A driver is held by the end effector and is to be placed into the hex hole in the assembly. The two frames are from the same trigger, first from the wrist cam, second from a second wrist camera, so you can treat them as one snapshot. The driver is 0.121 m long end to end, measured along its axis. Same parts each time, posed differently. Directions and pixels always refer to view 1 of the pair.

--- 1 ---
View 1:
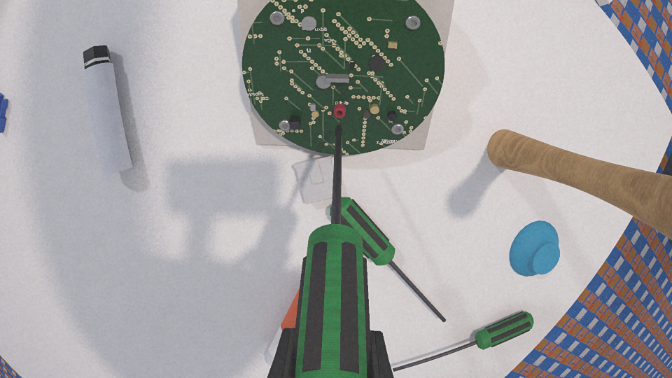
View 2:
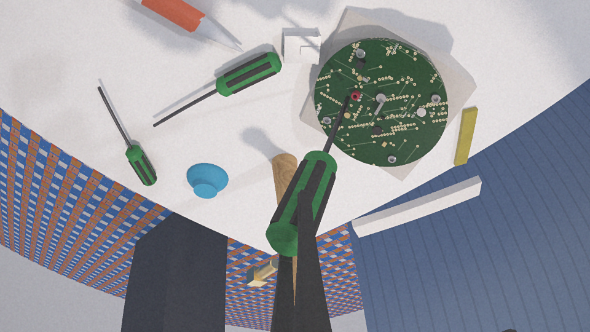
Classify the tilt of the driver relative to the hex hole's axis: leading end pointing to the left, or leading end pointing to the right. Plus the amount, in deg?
0°
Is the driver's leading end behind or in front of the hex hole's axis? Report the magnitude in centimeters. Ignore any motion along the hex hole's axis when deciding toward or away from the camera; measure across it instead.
behind, 0.35 cm
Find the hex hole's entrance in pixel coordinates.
(339, 113)

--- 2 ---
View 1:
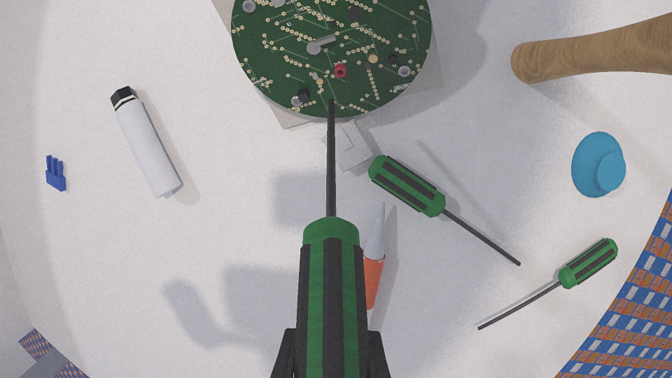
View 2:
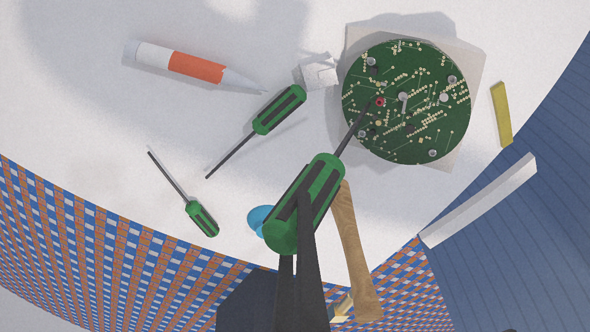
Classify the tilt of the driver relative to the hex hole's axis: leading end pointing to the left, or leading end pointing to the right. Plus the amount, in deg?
left, 2°
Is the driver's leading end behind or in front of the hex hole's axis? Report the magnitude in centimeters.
behind, 0.55 cm
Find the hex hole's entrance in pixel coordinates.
(340, 72)

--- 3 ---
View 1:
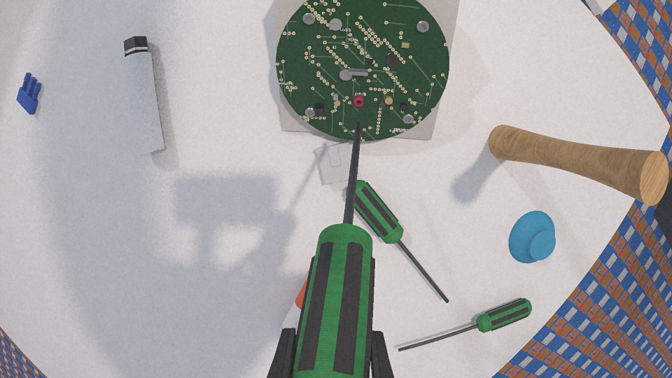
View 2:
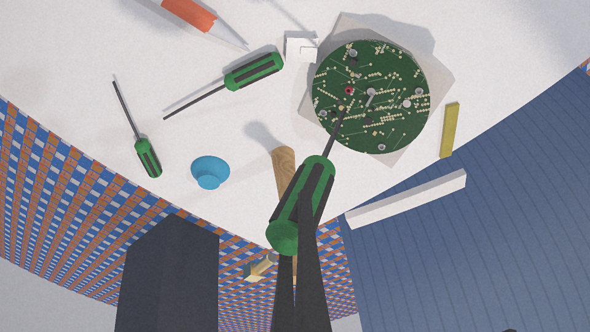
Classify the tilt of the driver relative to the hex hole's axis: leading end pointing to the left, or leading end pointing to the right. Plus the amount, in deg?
right, 2°
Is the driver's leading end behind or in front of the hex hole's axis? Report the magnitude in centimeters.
in front, 0.57 cm
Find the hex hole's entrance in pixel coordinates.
(358, 102)

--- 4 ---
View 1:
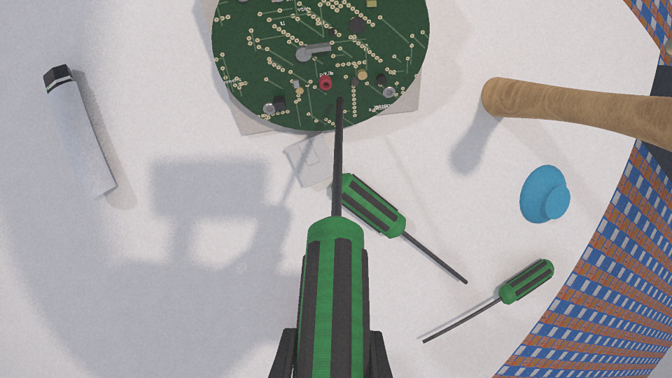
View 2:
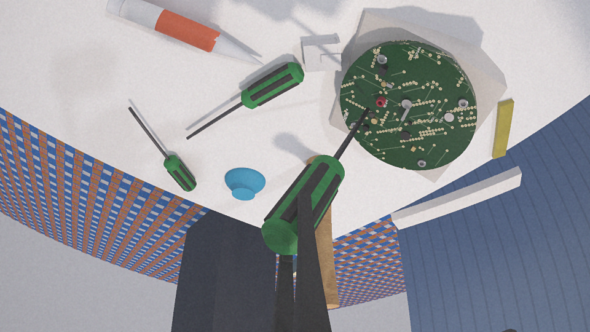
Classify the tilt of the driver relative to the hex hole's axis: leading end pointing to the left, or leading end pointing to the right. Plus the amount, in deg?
right, 9°
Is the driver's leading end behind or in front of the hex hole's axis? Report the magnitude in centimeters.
behind, 0.58 cm
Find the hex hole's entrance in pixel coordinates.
(326, 85)

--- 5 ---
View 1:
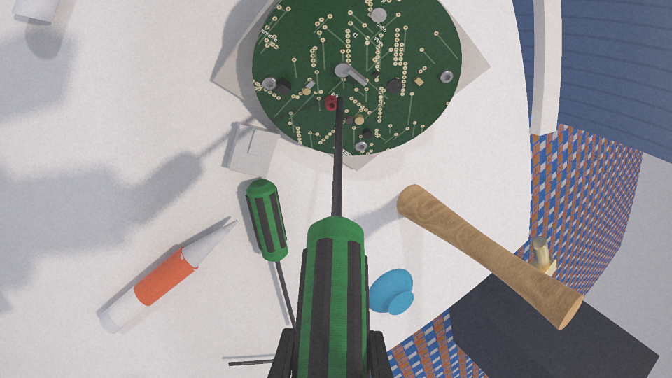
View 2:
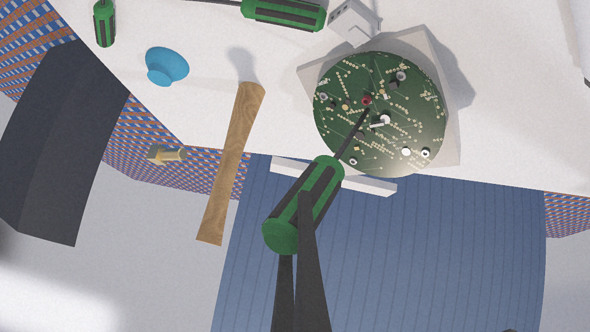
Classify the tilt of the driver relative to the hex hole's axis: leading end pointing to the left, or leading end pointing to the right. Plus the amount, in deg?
right, 5°
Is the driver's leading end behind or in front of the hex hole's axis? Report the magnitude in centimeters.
in front, 0.35 cm
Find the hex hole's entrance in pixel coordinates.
(331, 105)
